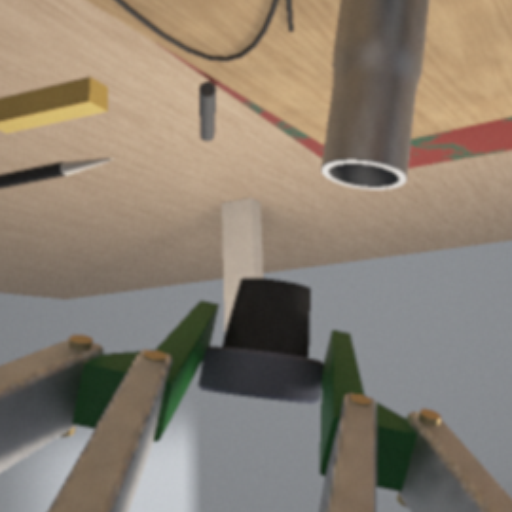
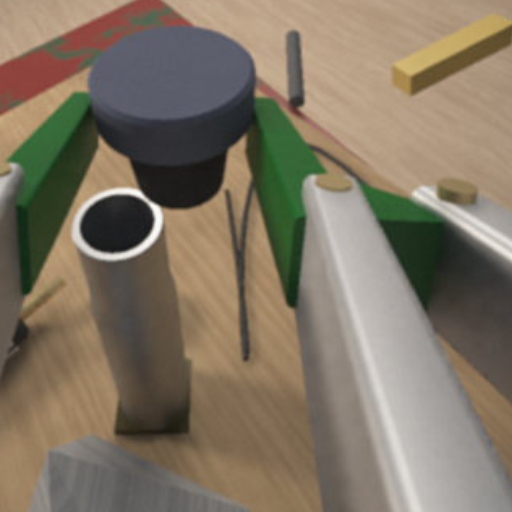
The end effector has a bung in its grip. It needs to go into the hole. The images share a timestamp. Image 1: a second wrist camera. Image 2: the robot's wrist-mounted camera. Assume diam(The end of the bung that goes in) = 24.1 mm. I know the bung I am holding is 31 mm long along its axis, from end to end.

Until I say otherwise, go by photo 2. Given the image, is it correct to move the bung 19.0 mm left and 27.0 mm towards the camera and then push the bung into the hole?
Not yet. That move goes the wrong way. Shift the bung 19.0 mm left and 27.0 mm away from the camera. Then slide it straight in.
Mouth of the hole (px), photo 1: (363, 175)
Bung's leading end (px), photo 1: (275, 284)
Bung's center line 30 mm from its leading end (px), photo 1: (259, 391)
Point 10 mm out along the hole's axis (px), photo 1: (360, 203)
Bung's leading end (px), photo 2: (180, 176)
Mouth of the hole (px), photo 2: (117, 222)
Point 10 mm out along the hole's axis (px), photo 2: (112, 201)
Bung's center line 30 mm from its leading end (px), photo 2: (170, 73)
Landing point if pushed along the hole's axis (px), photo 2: (190, 283)
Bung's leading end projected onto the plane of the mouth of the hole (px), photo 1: (297, 141)
